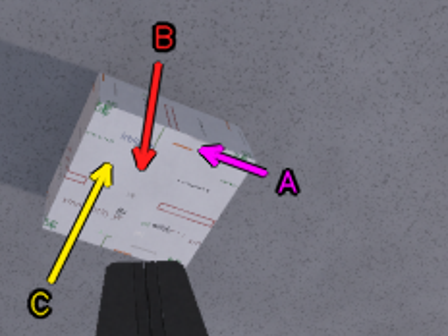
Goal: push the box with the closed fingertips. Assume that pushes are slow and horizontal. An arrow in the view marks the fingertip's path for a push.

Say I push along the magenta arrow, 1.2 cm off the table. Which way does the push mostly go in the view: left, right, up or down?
left

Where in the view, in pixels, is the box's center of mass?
(142, 176)

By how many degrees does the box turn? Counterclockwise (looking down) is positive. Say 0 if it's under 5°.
16
